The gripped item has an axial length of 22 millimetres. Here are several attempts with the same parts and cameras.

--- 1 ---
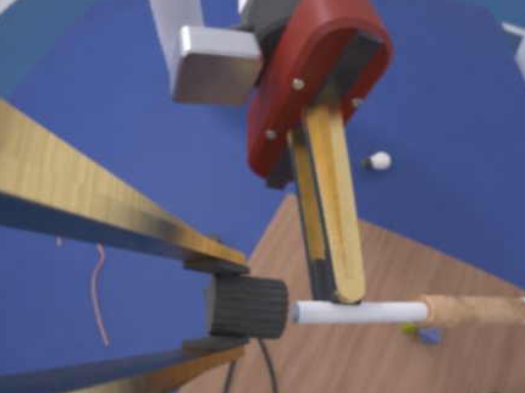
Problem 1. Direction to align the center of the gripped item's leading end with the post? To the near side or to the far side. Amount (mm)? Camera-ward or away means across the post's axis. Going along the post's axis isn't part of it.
far side, 2.5 mm
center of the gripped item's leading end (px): (278, 309)
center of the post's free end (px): (295, 312)
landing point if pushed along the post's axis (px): (298, 309)
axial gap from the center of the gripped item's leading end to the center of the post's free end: 6.9 mm

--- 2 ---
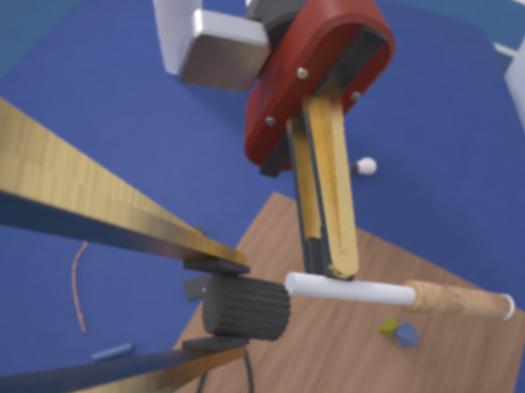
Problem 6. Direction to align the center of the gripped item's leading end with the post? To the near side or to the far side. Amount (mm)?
far side, 1.8 mm
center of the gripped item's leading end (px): (275, 312)
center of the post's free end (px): (290, 283)
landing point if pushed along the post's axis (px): (290, 313)
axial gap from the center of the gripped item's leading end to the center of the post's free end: 5.4 mm

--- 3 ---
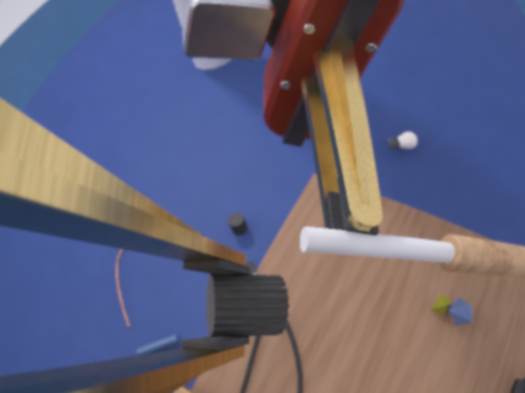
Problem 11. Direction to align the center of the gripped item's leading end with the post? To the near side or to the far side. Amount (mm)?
near side, 9.3 mm
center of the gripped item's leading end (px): (278, 305)
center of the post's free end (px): (304, 239)
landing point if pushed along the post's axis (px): (291, 305)
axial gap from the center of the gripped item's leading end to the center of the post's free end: 4.4 mm

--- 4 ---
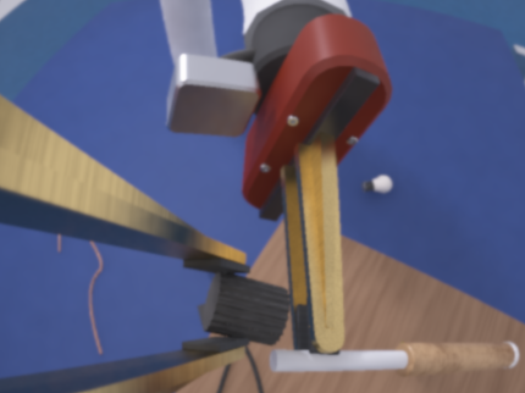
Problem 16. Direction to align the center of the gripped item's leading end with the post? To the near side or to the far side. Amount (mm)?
far side, 7.5 mm
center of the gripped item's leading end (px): (277, 316)
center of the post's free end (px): (273, 360)
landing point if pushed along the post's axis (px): (283, 316)
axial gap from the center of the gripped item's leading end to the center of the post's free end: 2.1 mm
